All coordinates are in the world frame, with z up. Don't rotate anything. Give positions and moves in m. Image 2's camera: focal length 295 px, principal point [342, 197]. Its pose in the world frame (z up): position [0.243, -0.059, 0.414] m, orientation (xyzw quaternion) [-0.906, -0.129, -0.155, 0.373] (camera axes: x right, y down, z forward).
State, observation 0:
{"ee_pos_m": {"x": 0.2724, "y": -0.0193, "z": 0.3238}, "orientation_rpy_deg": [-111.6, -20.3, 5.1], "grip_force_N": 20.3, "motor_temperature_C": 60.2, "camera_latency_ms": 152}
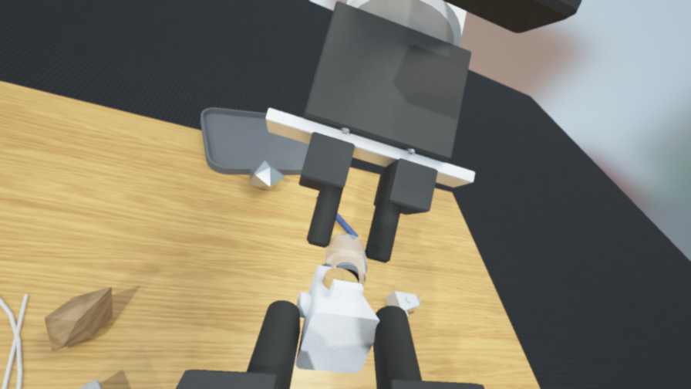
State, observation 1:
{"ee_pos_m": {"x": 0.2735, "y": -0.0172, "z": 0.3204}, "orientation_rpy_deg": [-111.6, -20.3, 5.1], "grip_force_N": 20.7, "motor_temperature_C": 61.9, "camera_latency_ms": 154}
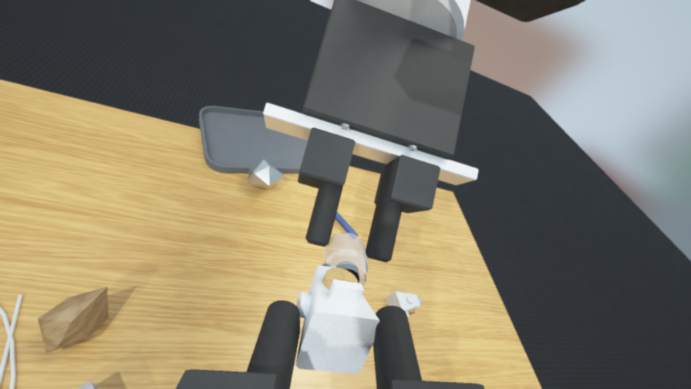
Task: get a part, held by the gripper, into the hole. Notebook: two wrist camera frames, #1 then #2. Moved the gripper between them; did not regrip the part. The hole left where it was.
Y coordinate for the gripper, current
-0.0172
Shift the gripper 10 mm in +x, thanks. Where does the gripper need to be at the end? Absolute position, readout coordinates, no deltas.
{"x": 0.2835, "y": -0.0172, "z": 0.3204}
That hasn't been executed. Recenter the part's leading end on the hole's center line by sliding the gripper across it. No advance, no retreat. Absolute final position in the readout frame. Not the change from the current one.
{"x": 0.2830, "y": -0.0175, "z": 0.3196}
